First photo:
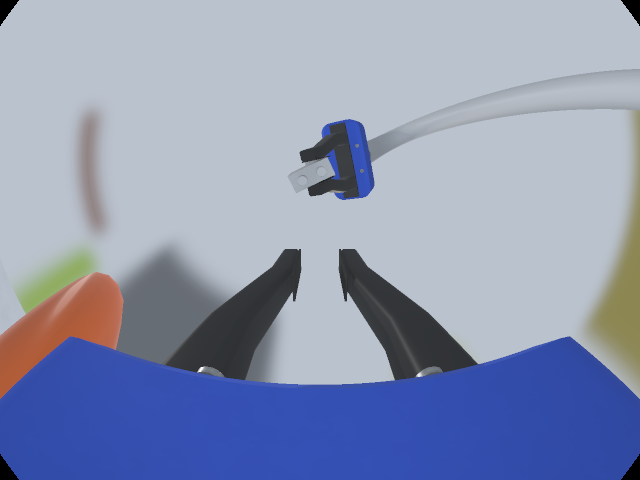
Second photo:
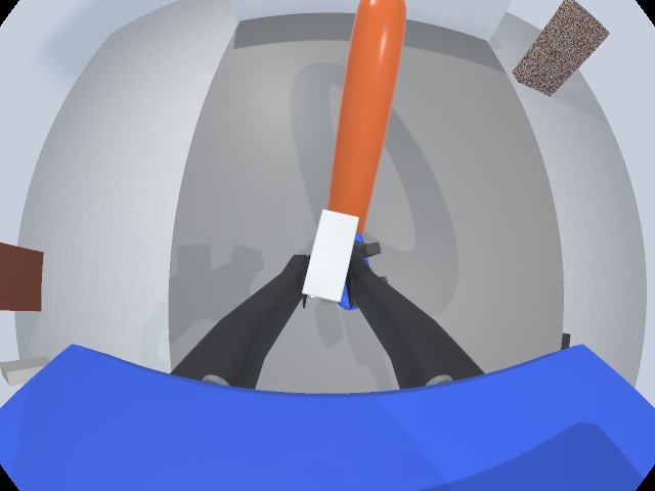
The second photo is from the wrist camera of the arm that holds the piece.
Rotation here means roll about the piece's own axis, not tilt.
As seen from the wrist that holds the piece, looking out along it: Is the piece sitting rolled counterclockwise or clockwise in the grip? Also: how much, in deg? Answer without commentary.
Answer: clockwise, 13°
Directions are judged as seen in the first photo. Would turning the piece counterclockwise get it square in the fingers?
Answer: no
